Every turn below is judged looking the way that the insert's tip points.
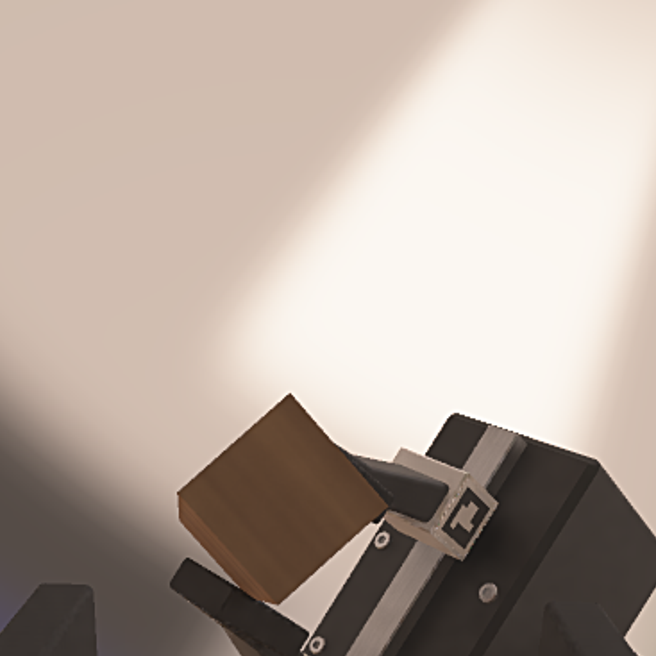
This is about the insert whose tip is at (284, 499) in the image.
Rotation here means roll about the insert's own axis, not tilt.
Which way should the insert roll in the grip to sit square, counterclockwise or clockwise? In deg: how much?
clockwise, 16°
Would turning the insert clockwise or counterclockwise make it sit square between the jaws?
clockwise
